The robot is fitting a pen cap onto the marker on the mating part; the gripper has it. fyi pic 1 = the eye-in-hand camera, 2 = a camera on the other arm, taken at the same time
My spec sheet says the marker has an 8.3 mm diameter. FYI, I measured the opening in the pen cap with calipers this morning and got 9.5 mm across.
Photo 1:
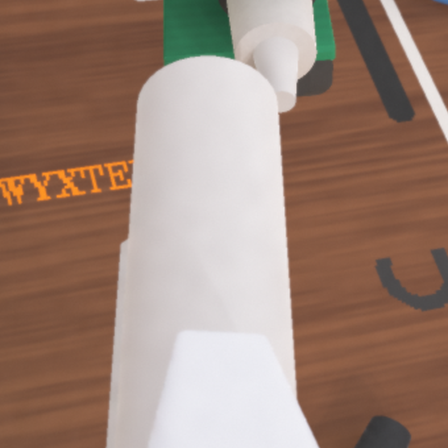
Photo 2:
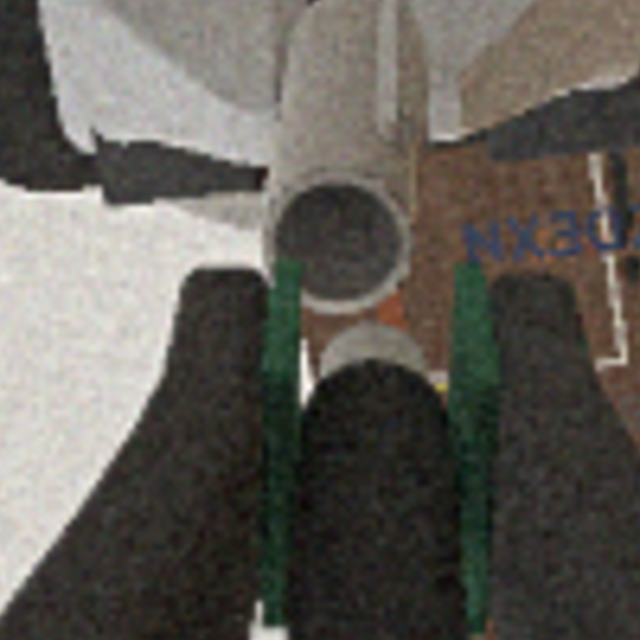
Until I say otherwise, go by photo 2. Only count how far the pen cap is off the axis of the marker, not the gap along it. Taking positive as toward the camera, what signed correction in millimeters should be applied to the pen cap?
-6.5 mm

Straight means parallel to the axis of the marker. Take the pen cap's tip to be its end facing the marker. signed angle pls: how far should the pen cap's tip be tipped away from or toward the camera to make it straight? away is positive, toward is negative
-2°

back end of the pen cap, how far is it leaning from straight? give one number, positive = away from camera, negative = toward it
-2°

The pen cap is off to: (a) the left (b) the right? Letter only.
a
